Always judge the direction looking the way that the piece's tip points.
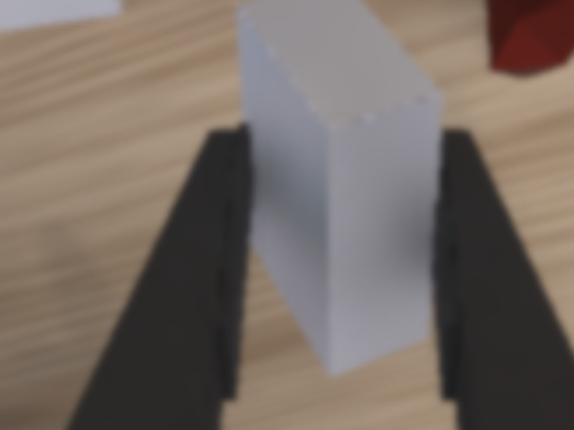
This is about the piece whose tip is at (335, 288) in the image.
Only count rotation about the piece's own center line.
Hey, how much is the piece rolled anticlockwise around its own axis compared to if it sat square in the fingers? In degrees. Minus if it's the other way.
26

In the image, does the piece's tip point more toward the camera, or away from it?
away

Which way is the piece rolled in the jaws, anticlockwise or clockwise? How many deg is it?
26° anticlockwise
